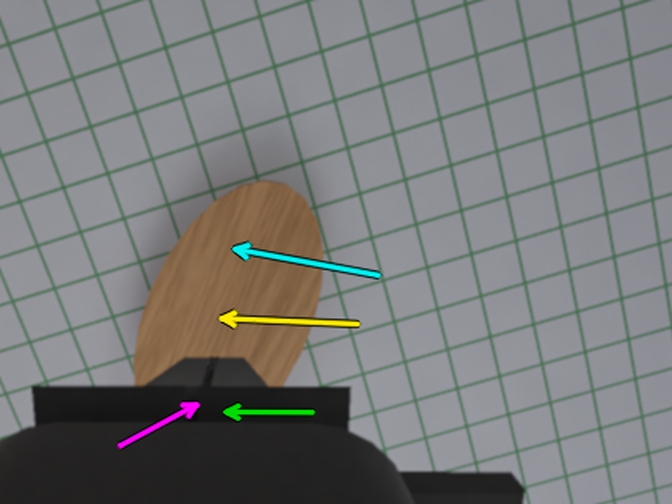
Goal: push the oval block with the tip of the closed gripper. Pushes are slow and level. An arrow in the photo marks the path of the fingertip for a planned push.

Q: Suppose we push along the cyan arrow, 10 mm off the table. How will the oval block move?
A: It slides, and turns counterclockwise by about 30° (seen from above).
